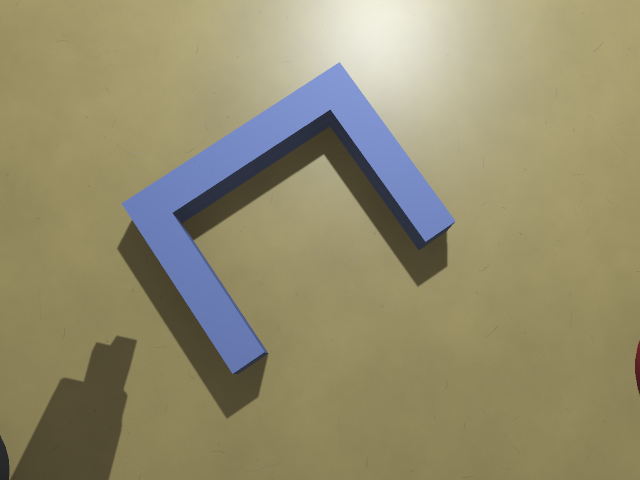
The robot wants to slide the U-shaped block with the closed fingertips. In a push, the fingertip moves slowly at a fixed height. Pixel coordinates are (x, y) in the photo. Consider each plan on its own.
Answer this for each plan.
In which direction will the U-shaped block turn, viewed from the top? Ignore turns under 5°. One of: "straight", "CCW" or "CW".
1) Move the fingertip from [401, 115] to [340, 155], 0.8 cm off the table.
straight
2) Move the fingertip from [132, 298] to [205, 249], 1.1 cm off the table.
straight
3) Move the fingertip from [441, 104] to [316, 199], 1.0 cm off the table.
CW
